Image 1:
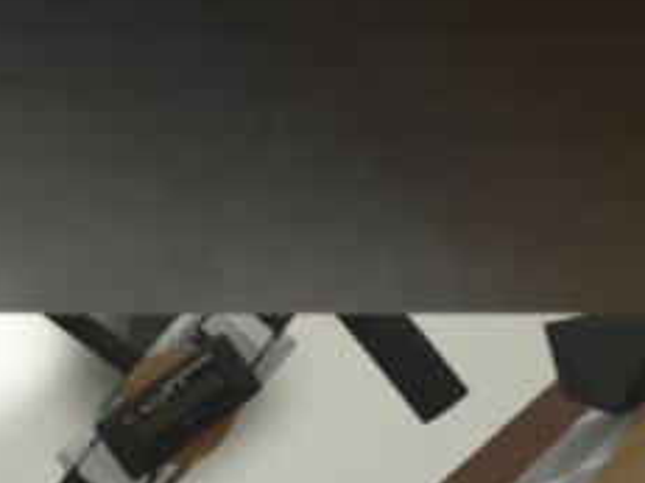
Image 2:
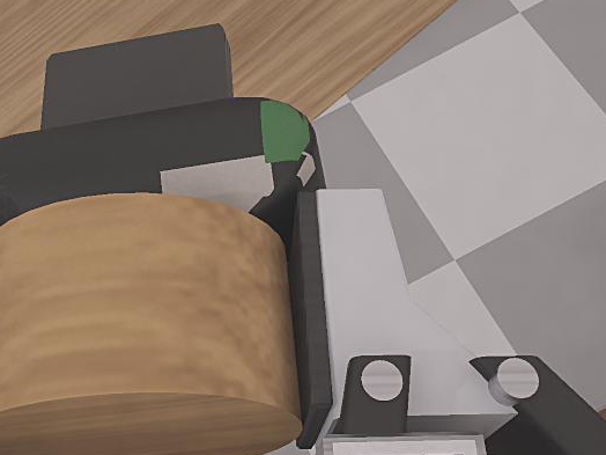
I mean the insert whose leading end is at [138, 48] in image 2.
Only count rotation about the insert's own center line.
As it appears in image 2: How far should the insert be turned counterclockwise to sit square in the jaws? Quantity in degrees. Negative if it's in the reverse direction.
-12
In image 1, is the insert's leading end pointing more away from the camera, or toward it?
toward
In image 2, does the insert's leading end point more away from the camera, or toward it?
away
